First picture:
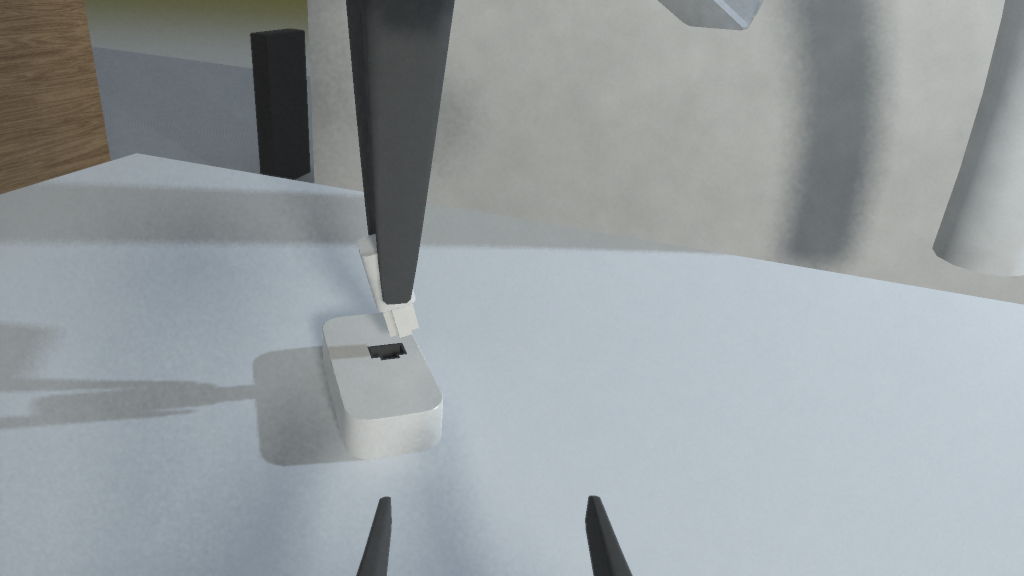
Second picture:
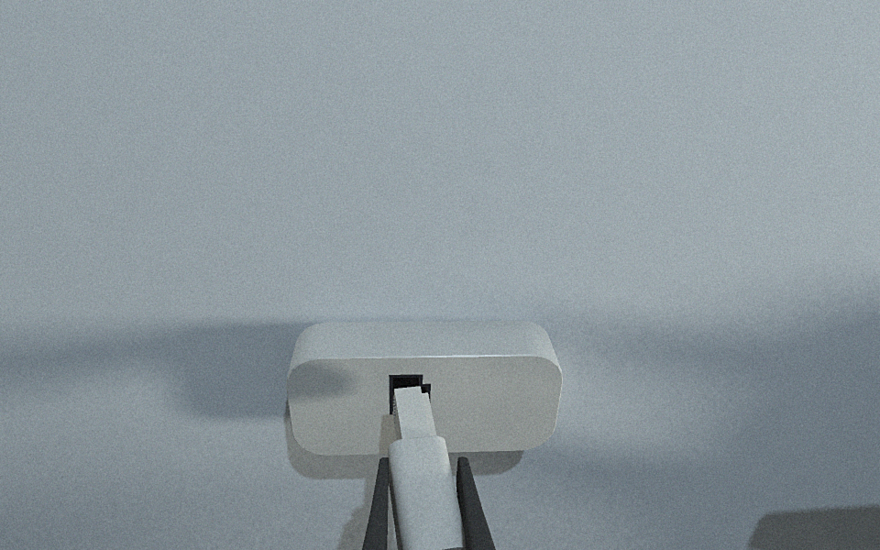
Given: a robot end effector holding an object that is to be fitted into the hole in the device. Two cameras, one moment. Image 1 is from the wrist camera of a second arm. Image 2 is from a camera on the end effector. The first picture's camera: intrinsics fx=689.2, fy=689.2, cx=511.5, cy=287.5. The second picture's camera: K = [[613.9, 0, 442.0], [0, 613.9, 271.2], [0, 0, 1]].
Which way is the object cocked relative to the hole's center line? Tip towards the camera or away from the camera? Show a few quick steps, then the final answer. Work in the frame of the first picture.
Tip at [403, 327]
10 mm back along its center line: [397, 308]
If it were straight, that would be at [403, 305]
The difference has a component of 2.3 px towards the camera
At about 1.19 px/mm, that's 2.3 / 1.19 = 1.9 mm
Its tail end leans asin(1.9 / 10) = 11° that way, so its tip points away from the camera
So: Away
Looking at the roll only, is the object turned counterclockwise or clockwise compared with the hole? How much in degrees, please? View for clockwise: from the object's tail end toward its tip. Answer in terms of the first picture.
1° clockwise
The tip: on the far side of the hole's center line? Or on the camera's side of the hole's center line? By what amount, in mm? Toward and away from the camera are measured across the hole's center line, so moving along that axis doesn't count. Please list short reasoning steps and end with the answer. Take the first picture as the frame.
The first picture: tip at [403, 327], hole at [387, 350]
The second picture: tip at [406, 400], hole at [405, 394]
Let g be the gap along the axis, d the offset away from the first picture's camera, and s the offset to the right in the first picture
s ≈ 6.2 mm
In the first picture it looks 8.8 mm out along the axis: 0.86 g + 0.51 d - 0.01 s = 8.8
In the second picture it looks 0.0 mm across the axis (right is positive): -0.97 d + 0.23 s = 0.0
Solving: g = 9.4 mm, d = 1.5 mm
So: 1.5 mm to the far side
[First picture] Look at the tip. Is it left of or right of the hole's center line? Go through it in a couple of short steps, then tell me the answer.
Tip at [403, 327], hole at [387, 350]
Gap along the axis ≈ 9.5 mm
Pushed straight in, it lands at [402, 348]
Its miss has a component of 15.7 px right
Scale that way ≈ 2.54 px/mm
Offset = 15.7 / 2.54 = 6.2 mm
So: Right
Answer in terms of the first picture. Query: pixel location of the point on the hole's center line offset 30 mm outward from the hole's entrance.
[387, 282]
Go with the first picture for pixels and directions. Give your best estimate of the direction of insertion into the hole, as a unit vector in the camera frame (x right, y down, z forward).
[-0.09, 0.90, 0.43]
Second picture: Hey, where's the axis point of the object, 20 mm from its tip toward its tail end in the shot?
[418, 471]
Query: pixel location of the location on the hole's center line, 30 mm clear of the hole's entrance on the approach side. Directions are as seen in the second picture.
[407, 479]
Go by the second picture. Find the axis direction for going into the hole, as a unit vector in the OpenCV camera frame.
[-0.06, -0.49, 0.87]
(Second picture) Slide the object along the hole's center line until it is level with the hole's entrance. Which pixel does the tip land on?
[405, 376]
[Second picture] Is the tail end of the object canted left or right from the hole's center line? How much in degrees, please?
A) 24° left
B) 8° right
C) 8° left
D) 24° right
B
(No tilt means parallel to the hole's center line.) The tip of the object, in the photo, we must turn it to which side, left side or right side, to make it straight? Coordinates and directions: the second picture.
right
